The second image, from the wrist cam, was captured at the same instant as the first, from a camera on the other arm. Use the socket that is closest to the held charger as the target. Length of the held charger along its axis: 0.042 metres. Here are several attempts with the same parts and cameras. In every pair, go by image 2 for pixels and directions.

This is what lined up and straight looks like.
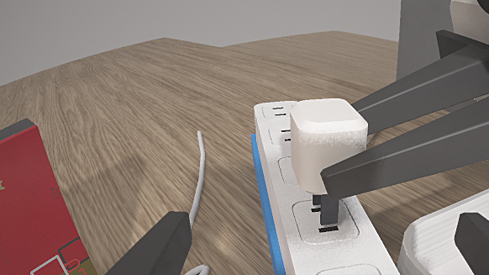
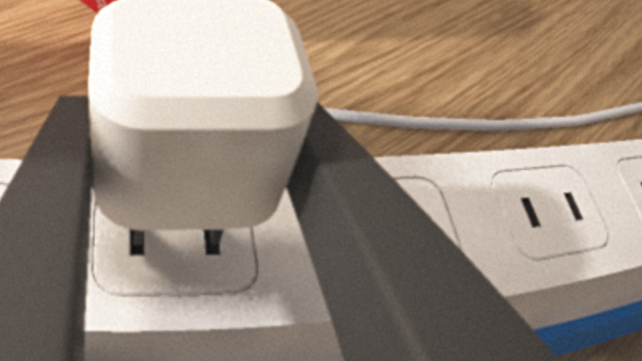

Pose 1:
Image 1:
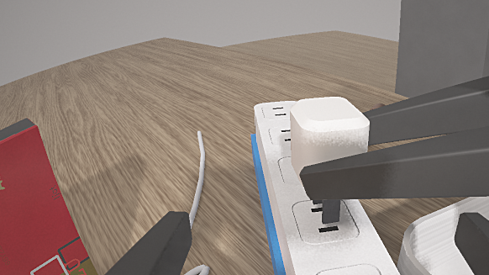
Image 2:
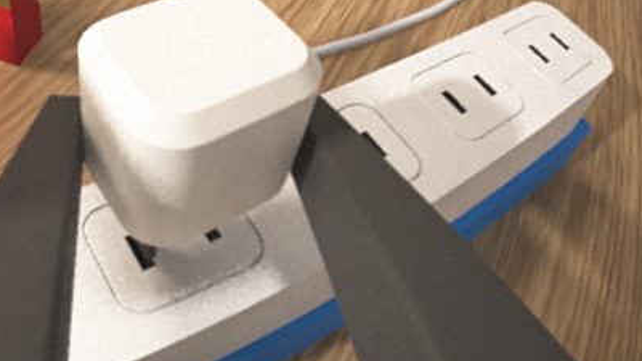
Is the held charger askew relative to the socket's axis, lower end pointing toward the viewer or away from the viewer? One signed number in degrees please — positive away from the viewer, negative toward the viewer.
0
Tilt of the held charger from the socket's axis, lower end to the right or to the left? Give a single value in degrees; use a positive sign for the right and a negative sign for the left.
0
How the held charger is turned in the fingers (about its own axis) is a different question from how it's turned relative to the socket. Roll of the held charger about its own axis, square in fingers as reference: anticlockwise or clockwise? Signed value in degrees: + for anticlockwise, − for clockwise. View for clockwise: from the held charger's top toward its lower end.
28
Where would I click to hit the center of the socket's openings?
(173, 237)
